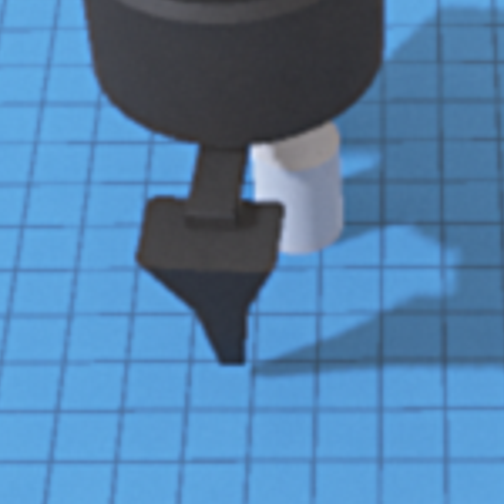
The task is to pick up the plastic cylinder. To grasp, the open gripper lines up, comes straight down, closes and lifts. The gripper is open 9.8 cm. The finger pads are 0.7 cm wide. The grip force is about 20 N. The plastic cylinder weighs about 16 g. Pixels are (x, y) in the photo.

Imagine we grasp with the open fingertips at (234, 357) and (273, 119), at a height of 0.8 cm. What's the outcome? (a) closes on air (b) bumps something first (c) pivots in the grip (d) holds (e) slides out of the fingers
e
